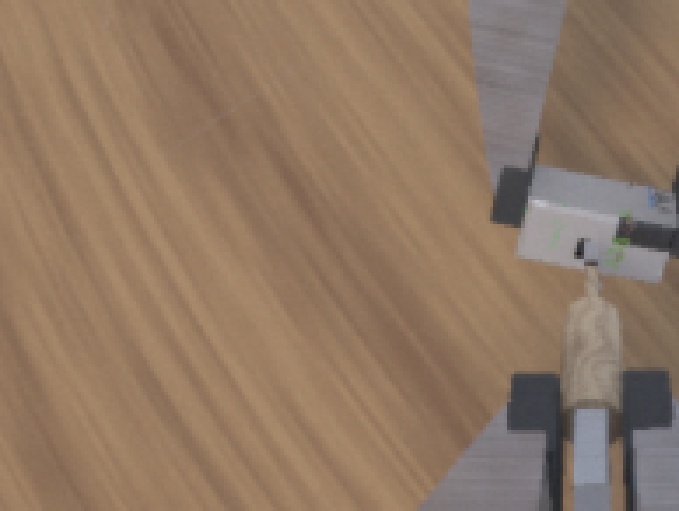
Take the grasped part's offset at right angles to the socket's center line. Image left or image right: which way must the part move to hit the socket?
Image left
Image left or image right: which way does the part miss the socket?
Image right
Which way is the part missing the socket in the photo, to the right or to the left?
It's missing it to the right.
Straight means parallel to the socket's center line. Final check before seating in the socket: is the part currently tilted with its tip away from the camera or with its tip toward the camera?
It is tilted with its tip 8° away from the camera.
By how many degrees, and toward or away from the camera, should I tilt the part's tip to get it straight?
8 degrees, toward the camera.
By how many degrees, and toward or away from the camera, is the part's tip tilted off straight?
8 degrees, away from the camera.
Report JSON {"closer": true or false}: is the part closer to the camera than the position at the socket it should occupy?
{"closer": true}
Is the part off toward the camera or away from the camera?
toward the camera
